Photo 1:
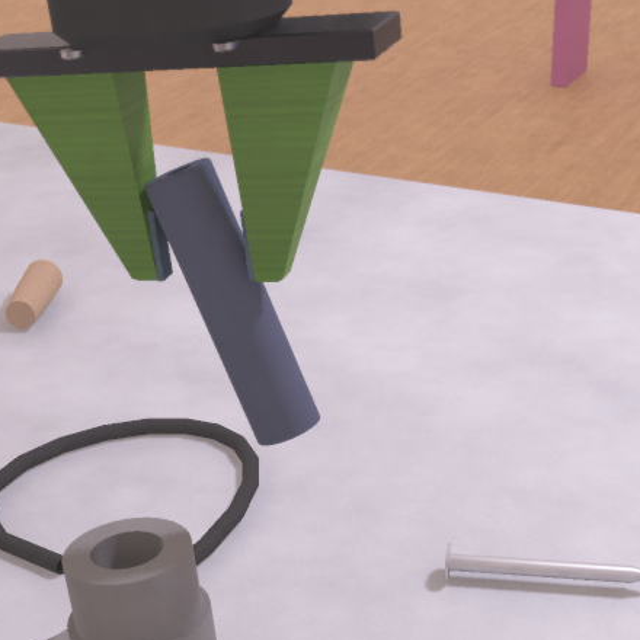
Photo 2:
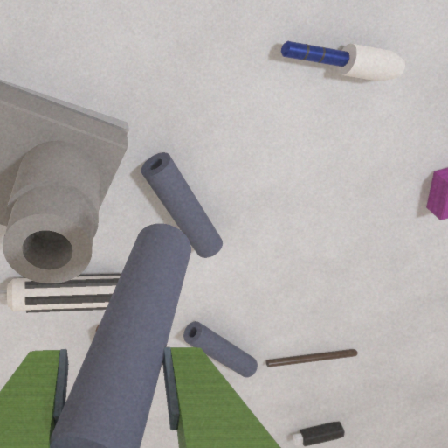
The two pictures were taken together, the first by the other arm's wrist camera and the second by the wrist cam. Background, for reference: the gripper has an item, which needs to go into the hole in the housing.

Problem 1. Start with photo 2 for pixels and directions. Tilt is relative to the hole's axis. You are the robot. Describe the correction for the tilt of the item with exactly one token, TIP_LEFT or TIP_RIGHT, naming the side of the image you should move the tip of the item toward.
TIP_LEFT
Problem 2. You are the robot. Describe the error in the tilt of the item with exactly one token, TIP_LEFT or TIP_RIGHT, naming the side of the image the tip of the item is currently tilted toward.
TIP_RIGHT
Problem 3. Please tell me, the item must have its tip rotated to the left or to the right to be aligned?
To the left.
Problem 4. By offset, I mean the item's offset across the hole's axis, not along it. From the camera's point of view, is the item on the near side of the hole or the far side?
The near side.
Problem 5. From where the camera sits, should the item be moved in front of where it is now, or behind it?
behind
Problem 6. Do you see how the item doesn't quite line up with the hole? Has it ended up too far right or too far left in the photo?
It's ended up too far right.
